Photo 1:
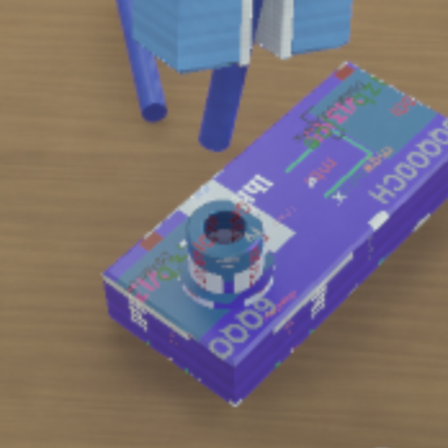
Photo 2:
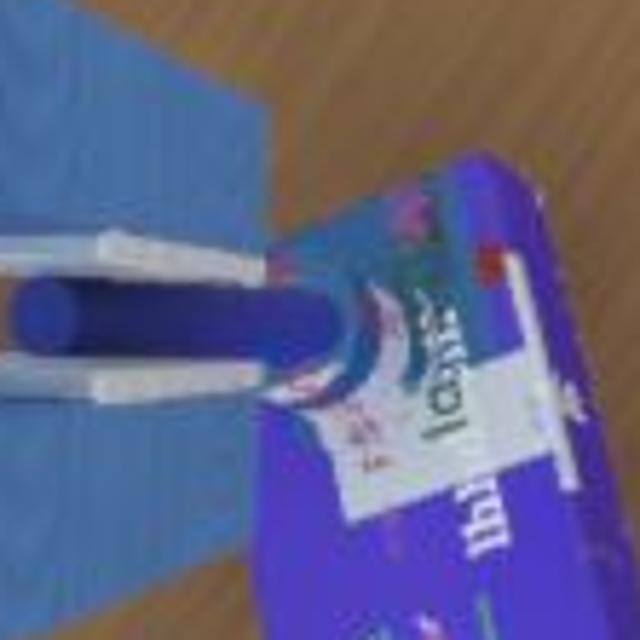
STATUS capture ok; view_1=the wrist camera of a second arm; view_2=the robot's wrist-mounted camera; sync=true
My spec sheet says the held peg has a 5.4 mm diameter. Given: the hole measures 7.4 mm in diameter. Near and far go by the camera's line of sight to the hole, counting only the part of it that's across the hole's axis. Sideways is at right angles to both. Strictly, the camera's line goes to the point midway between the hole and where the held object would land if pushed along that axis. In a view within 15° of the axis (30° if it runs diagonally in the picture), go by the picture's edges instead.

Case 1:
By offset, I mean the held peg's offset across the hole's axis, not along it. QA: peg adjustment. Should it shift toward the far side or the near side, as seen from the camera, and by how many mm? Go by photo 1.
Near side, 9.1 mm

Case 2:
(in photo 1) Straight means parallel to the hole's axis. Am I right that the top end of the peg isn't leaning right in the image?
No

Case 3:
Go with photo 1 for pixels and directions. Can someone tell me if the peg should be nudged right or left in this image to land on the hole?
It should be nudged right.

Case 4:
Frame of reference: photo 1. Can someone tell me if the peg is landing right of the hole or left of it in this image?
It's landing left of it.

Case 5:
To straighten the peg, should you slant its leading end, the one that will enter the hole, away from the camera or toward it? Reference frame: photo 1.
away

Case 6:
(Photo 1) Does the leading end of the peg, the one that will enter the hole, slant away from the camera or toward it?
toward
